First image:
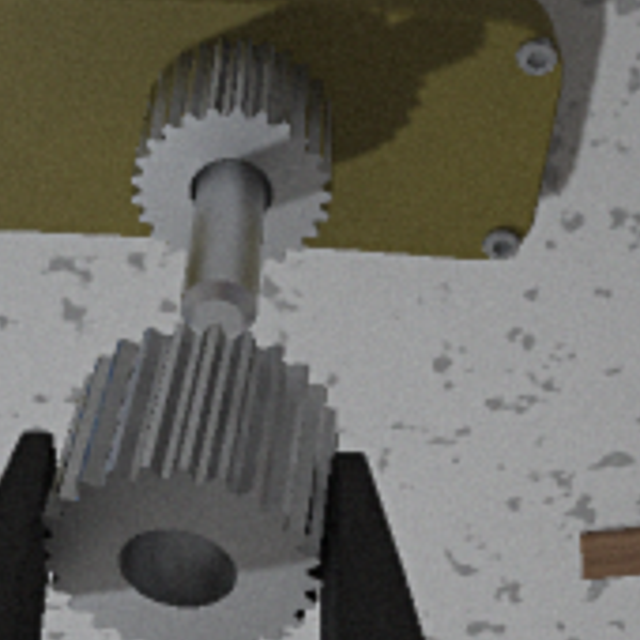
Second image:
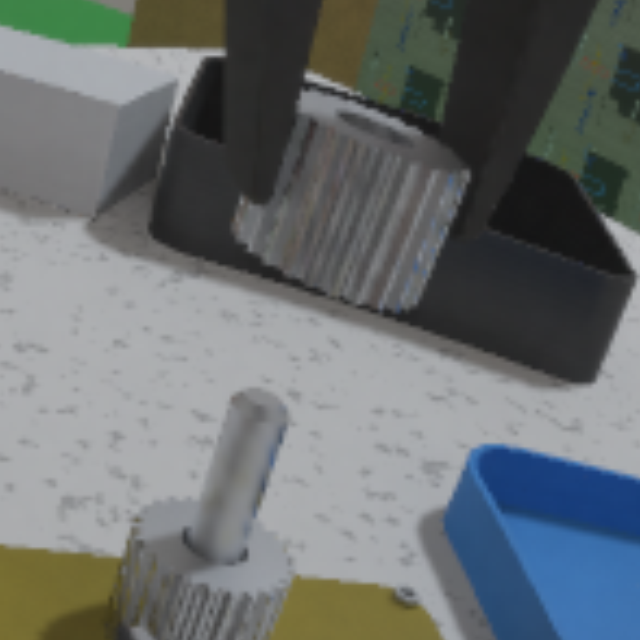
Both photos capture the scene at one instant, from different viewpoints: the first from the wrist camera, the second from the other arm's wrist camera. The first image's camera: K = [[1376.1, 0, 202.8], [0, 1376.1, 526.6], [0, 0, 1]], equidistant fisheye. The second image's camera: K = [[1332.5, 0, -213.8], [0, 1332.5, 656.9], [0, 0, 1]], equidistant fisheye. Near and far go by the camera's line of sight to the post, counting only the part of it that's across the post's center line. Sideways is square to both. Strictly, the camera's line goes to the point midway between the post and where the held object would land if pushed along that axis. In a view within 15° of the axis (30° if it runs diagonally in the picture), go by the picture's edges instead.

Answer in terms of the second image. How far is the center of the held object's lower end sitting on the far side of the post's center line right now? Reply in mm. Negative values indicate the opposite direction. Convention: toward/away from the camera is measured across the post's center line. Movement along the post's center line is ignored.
-7.7

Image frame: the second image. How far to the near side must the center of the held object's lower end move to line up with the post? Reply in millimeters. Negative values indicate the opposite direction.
-7.7

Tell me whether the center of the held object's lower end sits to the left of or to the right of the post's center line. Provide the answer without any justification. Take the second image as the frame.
Right

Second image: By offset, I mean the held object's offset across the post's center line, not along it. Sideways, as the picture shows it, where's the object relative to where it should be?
Too far right

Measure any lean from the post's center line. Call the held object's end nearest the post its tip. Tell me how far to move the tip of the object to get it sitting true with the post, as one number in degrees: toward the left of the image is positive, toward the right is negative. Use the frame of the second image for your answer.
-4°
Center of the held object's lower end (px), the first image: [208, 424]
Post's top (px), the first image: [217, 319]
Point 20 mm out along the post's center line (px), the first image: [207, 418]
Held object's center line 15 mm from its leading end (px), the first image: [188, 515]
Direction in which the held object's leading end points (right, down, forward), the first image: [0.15, -0.73, 0.66]
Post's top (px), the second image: [263, 397]
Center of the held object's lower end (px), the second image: [325, 261]
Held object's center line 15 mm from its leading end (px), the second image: [358, 175]
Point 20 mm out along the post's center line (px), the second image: [296, 293]
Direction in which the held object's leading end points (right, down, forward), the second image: [-0.17, 0.75, 0.64]
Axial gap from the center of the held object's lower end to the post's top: 29.3 mm
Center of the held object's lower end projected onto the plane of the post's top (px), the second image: [274, 421]
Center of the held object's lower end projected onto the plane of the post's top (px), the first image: [224, 272]
